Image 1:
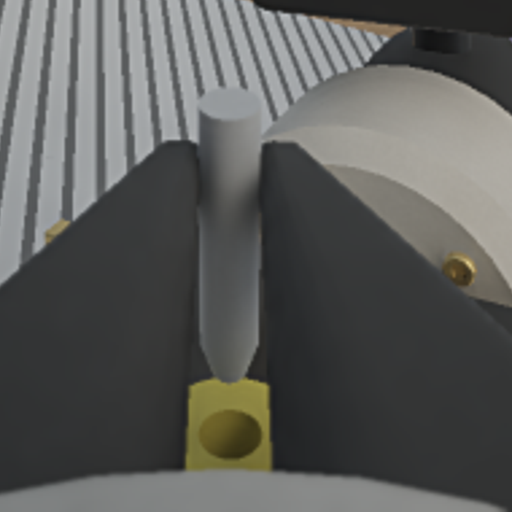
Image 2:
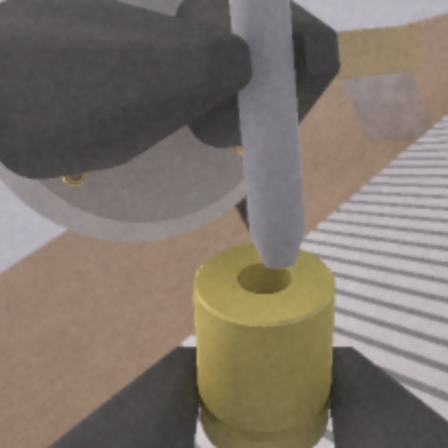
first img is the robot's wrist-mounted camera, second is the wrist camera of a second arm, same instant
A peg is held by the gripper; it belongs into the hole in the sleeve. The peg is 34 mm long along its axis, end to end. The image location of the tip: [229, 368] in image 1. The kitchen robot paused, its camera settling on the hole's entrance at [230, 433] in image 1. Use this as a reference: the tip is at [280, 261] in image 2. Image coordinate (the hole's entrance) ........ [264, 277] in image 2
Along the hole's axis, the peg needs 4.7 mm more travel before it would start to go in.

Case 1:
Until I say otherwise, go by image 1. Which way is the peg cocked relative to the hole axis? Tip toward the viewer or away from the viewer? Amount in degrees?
away, 10°
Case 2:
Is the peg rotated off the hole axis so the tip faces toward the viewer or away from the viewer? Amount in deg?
away, 10°
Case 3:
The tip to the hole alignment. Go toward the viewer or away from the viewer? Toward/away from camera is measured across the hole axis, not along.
toward
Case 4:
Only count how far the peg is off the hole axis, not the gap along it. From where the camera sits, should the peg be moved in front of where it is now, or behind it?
in front
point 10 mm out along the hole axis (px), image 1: [230, 346]
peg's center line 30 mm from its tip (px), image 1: [229, 137]
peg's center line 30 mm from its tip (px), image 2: [260, 12]
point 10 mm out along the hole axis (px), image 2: [264, 209]
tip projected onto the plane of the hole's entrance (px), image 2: [279, 293]
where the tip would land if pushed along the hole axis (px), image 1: [229, 407]
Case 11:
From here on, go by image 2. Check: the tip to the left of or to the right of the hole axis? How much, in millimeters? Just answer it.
right, 2 mm
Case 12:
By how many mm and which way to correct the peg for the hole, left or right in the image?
2 mm left
